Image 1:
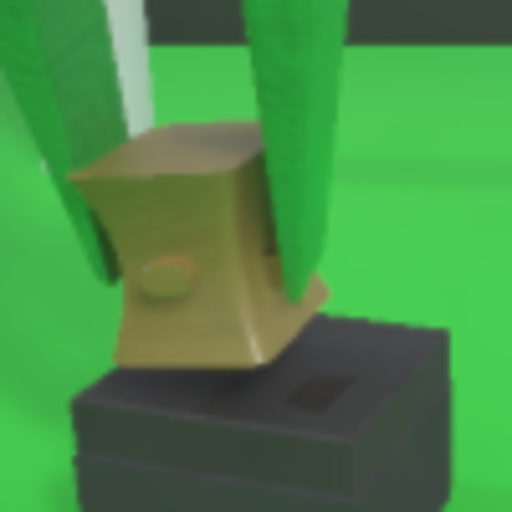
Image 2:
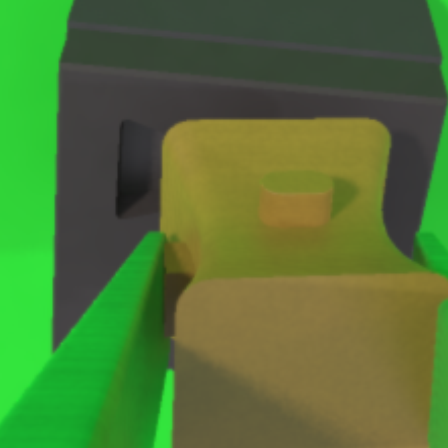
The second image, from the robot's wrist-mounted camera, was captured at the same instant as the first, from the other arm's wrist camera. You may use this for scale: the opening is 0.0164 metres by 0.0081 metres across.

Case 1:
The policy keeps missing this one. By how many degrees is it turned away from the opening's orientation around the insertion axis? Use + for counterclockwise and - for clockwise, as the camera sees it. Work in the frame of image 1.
3°

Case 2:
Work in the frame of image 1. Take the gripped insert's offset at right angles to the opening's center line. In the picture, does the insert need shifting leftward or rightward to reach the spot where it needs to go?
It needs shifting rightward.

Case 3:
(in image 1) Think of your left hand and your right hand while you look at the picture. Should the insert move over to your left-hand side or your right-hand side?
It should move over to the right-hand side.

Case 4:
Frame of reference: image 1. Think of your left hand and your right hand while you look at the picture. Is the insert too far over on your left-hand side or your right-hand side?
It's too far over on the left-hand side.

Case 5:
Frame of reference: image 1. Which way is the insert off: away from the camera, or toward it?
away

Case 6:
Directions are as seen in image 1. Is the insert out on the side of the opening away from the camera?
Yes

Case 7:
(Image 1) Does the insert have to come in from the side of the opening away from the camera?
Yes

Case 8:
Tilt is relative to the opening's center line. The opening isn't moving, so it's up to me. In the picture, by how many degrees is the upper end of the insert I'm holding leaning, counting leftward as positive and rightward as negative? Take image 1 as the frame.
7°

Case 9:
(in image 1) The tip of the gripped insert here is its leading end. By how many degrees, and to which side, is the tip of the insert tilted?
7° to the right

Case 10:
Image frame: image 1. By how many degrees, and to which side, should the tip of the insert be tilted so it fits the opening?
7° to the left
